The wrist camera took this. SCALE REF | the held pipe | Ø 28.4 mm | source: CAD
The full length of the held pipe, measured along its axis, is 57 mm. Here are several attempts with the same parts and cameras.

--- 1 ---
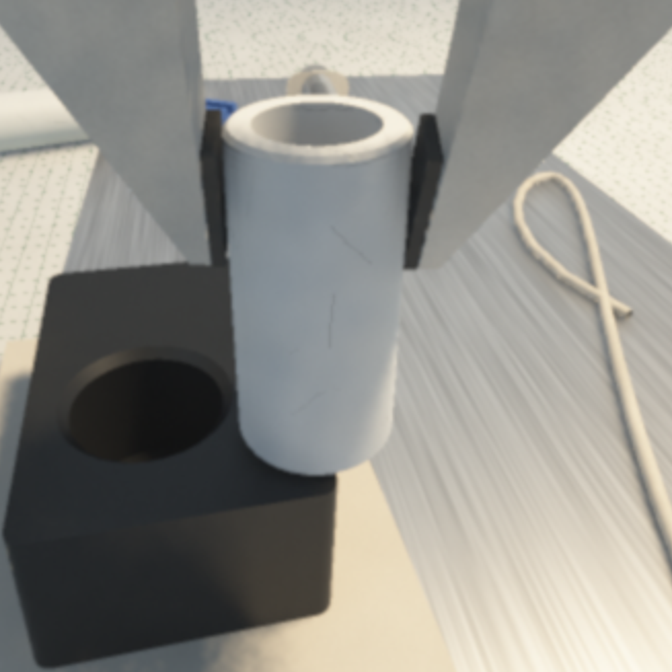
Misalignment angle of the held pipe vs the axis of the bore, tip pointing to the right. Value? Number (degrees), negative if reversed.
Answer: 2

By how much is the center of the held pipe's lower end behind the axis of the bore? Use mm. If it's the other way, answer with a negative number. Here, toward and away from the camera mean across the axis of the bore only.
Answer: -9.6
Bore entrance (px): (146, 398)
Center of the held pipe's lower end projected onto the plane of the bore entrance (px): (315, 421)
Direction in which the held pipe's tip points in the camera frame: [0.01, 0.88, 0.47]

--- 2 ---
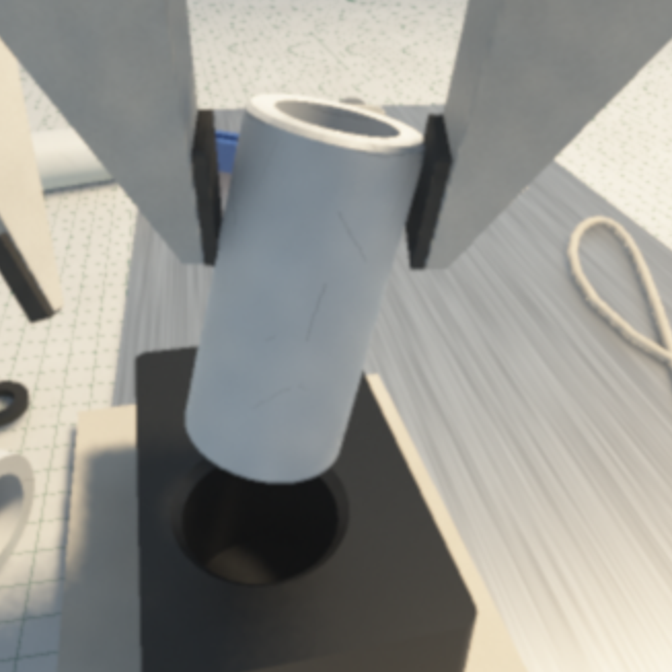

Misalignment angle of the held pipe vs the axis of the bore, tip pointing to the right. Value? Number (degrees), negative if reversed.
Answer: -11

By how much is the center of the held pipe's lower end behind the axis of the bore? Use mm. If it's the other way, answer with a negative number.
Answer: 2.1
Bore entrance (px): (260, 505)
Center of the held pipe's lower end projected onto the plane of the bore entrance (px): (263, 496)
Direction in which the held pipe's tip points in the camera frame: [-0.21, 0.91, 0.34]

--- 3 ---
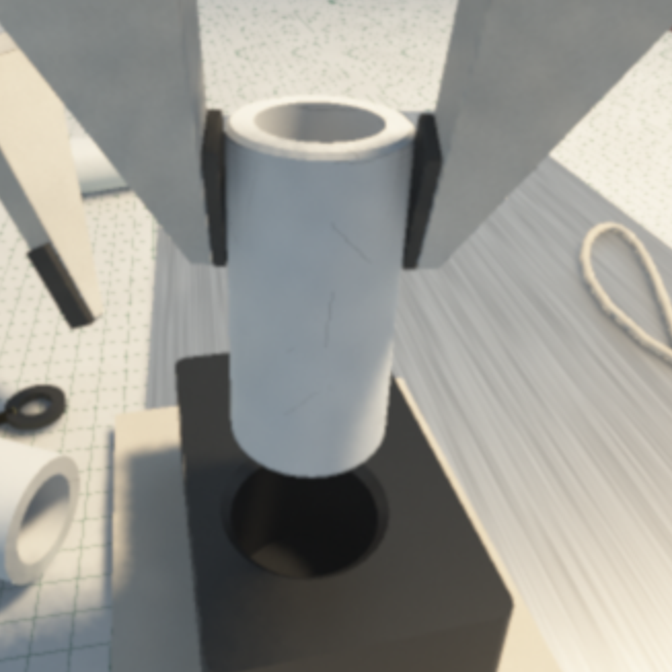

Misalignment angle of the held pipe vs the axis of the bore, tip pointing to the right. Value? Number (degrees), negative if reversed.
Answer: 0

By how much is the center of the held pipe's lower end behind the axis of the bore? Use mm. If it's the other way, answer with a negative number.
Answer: 0.0
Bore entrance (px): (304, 504)
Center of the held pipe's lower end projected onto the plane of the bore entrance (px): (304, 504)
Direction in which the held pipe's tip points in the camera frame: [-0.02, 0.89, 0.45]

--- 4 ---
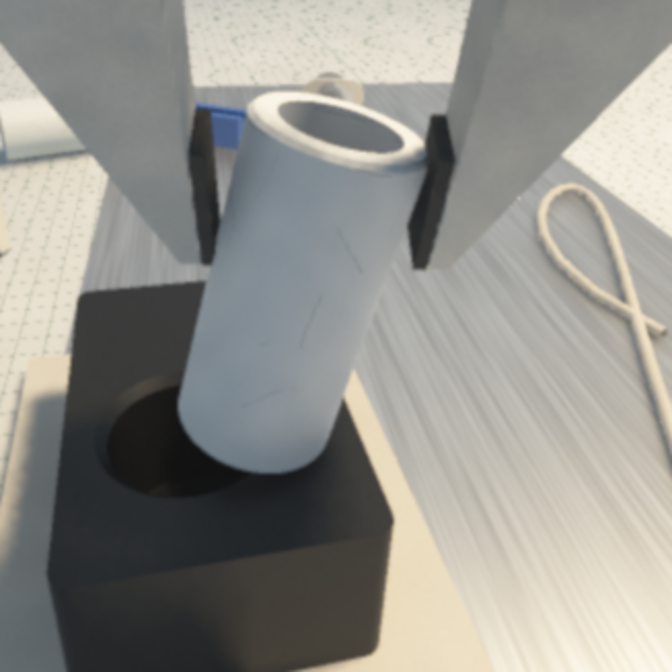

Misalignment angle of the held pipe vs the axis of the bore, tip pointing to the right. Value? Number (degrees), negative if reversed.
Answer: -13

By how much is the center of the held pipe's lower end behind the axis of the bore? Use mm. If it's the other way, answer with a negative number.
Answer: -1.5
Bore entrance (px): (187, 426)
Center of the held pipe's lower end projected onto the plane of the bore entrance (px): (255, 428)
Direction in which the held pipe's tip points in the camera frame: [-0.25, 0.86, 0.44]
